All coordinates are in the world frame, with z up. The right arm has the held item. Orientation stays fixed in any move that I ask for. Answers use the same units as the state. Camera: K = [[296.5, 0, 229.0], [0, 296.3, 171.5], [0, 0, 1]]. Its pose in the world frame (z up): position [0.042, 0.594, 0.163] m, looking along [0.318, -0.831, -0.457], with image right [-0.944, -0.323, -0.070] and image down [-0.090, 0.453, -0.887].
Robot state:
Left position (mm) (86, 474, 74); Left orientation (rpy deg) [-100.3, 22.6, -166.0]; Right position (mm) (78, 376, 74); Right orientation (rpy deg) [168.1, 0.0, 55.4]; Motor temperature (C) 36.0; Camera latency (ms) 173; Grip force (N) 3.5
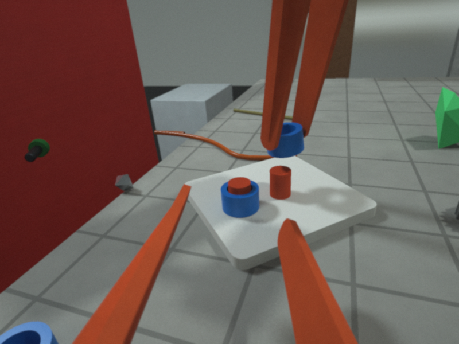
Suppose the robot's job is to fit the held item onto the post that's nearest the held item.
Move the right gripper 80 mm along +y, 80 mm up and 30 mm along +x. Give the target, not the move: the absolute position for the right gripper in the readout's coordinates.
(108, 456, 154)
